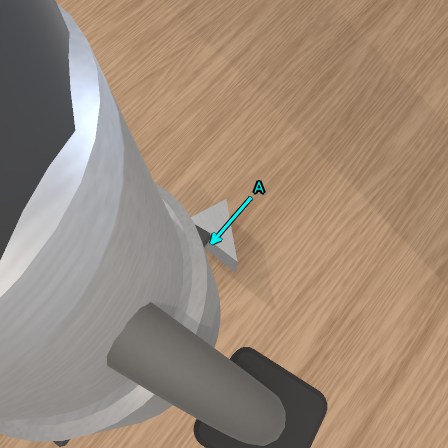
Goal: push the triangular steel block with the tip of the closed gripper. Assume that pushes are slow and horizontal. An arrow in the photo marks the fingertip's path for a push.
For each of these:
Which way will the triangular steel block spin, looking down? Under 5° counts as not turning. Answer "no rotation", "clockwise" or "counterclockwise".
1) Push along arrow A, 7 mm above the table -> counterclockwise
